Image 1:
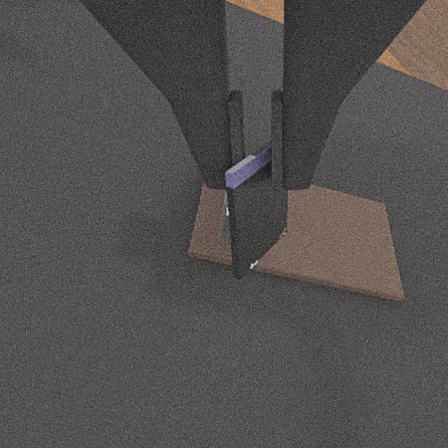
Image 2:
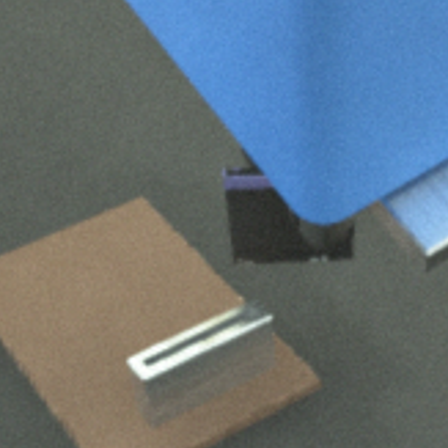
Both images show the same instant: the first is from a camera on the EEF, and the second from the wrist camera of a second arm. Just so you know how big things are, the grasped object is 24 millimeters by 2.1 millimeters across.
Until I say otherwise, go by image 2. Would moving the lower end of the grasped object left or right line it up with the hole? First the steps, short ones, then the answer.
Leading end at (293, 258), hole at (200, 337)
Gap along the axis ≈ 0.6 mm
Pushed straight in, it lands at (293, 260)
Its miss has a component of 99.9 px right
Scale that way ≈ 5.1 px/mm
Offset = 99.9 / 5.1 = 19.6 mm
Answer: Left

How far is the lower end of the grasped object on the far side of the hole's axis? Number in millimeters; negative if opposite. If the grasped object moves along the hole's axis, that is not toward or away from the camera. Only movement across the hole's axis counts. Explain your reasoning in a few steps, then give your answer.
Image 2: leading end at (293, 258), hole at (200, 337)
Image 1: leading end at (261, 253), hole at (241, 185)
Let g be the gap along the axis, d the offset away from image 2's camera, and s the offset to the right in image 2
s ≈ 19.6 mm
In image 2 it looks 13.1 mm out along the axis: 0.73 g + 0.69 d - 0.04 s = 13.1
In image 1 it looks 11.7 mm across the axis (right is positive): 0.94 d - 0.34 s = 11.7
Solving: g = 0.6 mm, d = 19.5 mm
Answer: 19.5

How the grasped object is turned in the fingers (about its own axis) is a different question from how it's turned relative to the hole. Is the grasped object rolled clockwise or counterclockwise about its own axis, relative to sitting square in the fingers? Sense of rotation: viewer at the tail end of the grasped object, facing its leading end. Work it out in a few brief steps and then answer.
Across its leading end, its midline runs from (233, 260) to (352, 255)
Square in the fingers, that would run from (243, 287) to (341, 229)
So it's rolled about 32° clockwise
Answer: Clockwise

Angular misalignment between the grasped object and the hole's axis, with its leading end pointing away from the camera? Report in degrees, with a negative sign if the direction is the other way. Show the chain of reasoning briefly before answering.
If it were straight, the grasped object would be seen about 50° from end-on
It's seen about 30° from end-on
Its tail end leans 50 - 30 = 20° closer to the camera, so its leading end points farther from the camera
Answer: 20

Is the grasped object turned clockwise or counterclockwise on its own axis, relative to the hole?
Clockwise

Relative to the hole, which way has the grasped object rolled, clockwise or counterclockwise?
Clockwise

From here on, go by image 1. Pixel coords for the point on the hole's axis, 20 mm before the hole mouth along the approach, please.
(258, 136)

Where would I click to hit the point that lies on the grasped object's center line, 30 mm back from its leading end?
(259, 158)

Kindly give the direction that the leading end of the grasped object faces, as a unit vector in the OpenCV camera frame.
[-0.01, 0.81, 0.59]

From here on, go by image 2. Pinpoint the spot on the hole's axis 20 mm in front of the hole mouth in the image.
(189, 256)

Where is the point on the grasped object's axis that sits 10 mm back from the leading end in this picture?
(292, 232)

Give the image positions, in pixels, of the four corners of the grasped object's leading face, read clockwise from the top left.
(233, 256), (351, 251), (352, 260), (233, 265)

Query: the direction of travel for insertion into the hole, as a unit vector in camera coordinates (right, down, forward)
[0.03, 0.73, 0.68]

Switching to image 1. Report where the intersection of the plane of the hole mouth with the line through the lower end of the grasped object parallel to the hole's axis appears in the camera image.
(261, 255)

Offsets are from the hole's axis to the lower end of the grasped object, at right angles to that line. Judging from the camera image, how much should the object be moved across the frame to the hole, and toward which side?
13.2 mm toward the left

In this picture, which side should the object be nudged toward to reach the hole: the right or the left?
It should be nudged toward the left.
